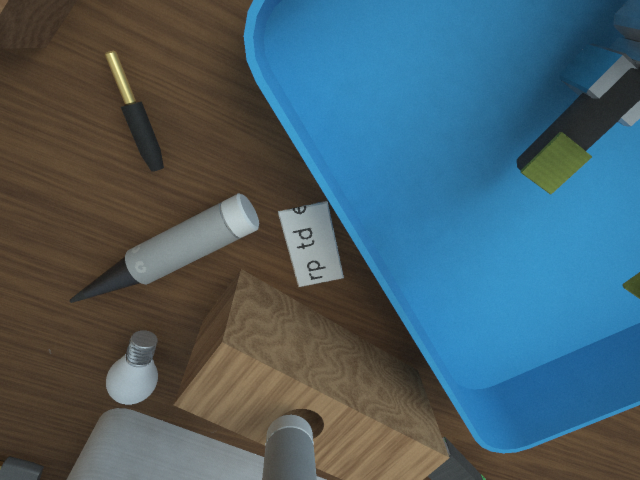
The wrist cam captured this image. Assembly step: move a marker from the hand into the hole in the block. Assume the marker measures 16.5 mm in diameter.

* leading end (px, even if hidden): (289, 434)
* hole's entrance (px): (300, 425)
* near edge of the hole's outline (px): (301, 408)
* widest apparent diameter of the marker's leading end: 40 px
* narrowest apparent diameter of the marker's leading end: 37 px
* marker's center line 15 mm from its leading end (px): (289, 461)
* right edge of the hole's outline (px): (324, 425)
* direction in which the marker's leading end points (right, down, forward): [-0.07, -0.11, 0.99]
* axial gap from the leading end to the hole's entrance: 9.6 mm
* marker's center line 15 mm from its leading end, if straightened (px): (288, 474)
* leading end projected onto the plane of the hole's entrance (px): (290, 413)
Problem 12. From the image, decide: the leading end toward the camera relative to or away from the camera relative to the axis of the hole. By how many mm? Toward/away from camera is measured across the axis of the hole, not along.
6.7 mm toward
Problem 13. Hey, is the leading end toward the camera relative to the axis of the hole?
yes
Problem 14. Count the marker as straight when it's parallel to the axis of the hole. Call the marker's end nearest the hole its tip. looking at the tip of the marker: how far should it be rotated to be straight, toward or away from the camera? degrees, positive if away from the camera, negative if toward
-19°
